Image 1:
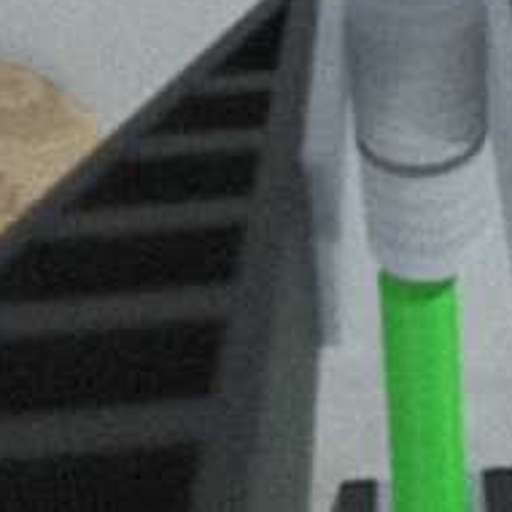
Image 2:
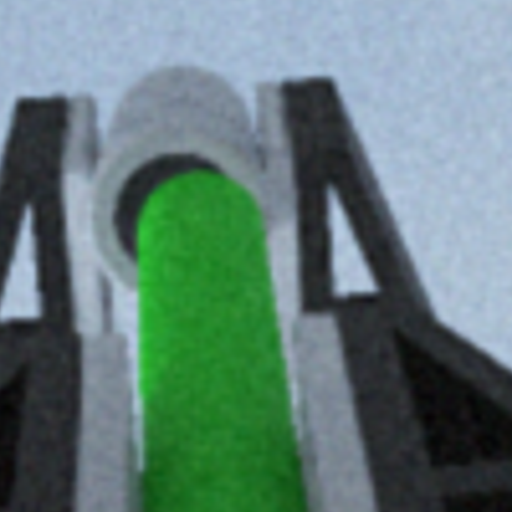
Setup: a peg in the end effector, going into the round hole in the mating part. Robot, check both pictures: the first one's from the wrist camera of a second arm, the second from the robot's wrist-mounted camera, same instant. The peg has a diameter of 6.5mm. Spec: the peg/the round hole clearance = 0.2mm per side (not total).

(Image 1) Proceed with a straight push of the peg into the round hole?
Not yet. Tilt the peg's back end 12 degrees away from the camera, pivoting on its leading end. Move the peg 1 mm right. Then slide it straight in.
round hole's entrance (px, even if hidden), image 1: (428, 232)
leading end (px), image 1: (417, 276)
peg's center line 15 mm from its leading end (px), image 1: (425, 422)
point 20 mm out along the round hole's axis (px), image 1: (439, 391)
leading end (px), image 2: (201, 231)
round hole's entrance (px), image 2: (178, 217)
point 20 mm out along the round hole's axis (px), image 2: (176, 282)
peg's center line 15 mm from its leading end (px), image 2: (211, 348)
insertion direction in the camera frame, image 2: [-0.05, -0.03, 1.00]
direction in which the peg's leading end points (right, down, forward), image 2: [-0.08, -0.23, 0.97]
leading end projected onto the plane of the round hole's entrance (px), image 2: (201, 217)
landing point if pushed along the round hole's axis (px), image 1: (414, 234)

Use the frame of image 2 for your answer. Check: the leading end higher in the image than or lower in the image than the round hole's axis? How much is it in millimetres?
0 mm

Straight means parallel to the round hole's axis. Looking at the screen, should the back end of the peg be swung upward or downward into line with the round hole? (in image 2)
upward

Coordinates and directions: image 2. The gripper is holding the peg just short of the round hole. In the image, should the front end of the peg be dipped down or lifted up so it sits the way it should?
down
